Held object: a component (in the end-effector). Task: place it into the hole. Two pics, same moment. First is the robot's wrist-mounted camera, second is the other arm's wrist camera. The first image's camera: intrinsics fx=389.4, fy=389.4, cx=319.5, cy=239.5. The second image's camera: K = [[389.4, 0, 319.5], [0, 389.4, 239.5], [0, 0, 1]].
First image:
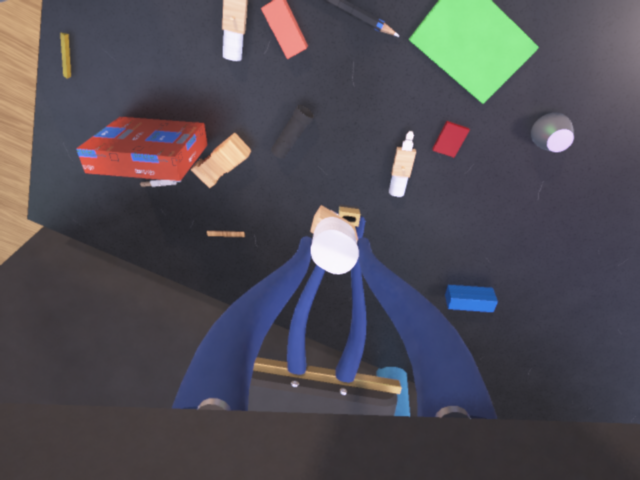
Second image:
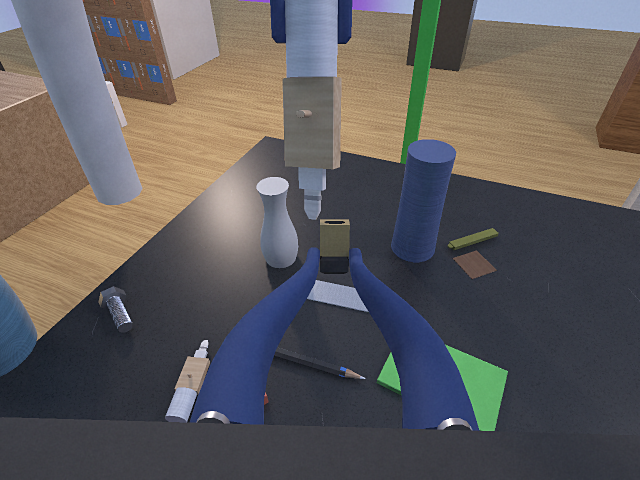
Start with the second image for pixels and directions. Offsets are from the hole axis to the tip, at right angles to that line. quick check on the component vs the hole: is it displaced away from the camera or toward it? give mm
away from the camera, 2 mm
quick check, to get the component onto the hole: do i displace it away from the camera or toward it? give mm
toward the camera, 2 mm
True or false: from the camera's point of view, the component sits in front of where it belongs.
False
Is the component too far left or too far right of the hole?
left
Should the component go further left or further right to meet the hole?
right
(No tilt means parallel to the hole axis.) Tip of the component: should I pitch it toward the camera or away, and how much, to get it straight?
Away, 2°
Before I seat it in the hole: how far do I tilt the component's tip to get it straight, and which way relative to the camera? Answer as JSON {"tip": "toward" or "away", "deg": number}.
{"tip": "away", "deg": 2}
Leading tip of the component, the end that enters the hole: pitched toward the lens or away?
Toward the lens
